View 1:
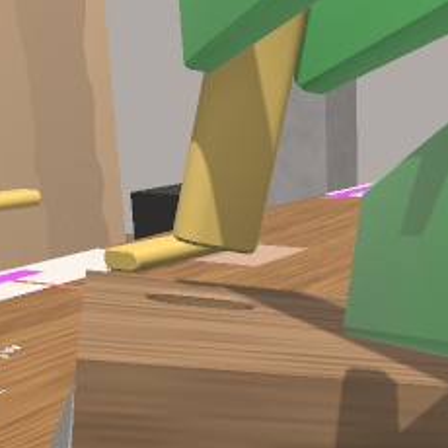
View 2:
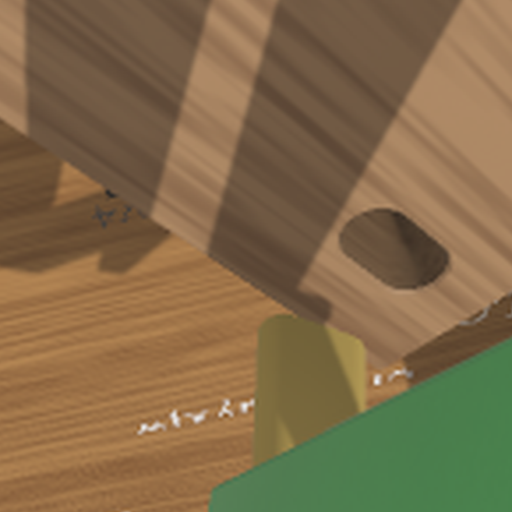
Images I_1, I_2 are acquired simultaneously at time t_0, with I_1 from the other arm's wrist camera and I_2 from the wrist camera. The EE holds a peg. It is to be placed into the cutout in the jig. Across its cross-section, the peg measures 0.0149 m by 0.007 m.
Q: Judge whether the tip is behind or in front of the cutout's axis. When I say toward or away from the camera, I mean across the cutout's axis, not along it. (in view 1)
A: Behind
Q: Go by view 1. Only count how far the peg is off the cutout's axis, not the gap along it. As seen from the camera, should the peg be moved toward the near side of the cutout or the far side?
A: near
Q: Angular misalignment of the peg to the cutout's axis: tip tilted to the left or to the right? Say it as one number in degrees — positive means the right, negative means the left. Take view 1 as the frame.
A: -6
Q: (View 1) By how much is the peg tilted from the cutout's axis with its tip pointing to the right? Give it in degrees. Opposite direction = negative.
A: -6
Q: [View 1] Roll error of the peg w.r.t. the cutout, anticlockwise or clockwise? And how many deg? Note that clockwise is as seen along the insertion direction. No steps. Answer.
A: 21° anticlockwise
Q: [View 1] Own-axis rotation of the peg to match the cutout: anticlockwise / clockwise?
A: Clockwise
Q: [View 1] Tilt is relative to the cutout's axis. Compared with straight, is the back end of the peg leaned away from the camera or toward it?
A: Away from the camera
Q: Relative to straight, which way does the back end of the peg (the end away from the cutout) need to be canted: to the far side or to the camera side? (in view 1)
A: Camera side
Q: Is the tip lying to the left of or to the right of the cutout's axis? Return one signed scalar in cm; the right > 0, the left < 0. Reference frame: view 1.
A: 0.1
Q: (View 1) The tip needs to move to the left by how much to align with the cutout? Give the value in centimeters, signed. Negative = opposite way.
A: 0.1
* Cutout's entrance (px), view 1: (200, 300)
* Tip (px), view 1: (214, 246)
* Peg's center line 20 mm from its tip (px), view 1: (238, 128)
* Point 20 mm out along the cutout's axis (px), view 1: (212, 173)
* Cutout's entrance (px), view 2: (394, 253)
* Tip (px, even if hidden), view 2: (311, 338)
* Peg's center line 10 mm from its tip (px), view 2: (310, 399)
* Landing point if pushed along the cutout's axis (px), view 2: (307, 296)
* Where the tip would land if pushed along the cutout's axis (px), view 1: (210, 286)
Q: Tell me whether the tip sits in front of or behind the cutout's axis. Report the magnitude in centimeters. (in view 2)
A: 0.5 cm behind
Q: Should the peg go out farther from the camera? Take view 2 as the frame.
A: No
